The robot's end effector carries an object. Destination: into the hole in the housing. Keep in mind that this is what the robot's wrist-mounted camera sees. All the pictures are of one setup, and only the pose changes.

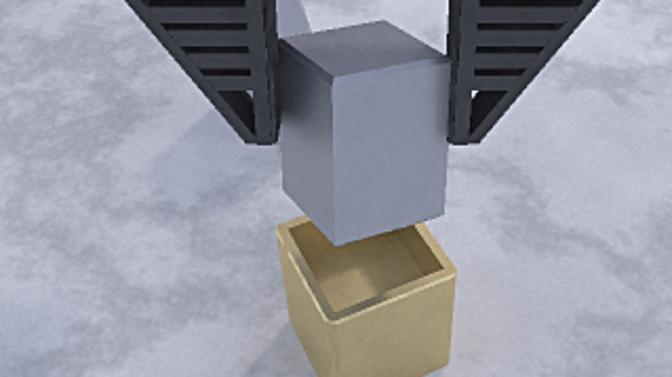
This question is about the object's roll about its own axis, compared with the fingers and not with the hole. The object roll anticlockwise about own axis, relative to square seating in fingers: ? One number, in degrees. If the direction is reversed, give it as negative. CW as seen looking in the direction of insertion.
28
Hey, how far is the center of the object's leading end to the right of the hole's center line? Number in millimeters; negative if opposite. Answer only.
0
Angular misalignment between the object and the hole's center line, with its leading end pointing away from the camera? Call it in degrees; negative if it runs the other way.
-17
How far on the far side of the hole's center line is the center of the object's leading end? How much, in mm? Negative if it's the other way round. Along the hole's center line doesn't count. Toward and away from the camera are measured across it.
0

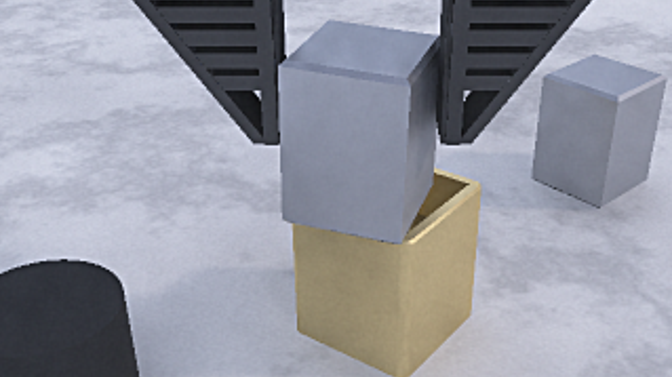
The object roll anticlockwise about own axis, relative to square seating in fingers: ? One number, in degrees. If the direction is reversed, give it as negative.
-18
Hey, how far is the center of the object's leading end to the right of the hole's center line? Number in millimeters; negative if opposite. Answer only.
-4
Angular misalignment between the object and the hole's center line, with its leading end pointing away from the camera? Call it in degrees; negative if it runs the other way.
1
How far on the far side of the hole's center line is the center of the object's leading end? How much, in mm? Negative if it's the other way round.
-6

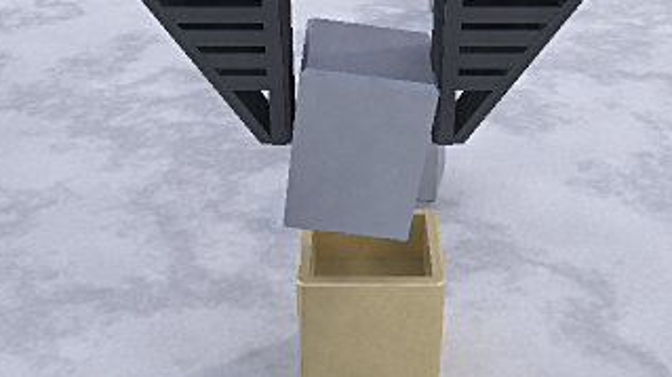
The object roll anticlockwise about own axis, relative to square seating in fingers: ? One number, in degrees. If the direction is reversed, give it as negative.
0
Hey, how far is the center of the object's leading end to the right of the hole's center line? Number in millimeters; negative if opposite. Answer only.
-4
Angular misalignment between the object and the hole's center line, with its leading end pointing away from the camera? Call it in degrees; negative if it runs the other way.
4
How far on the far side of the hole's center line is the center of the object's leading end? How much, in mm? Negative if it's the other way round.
-3
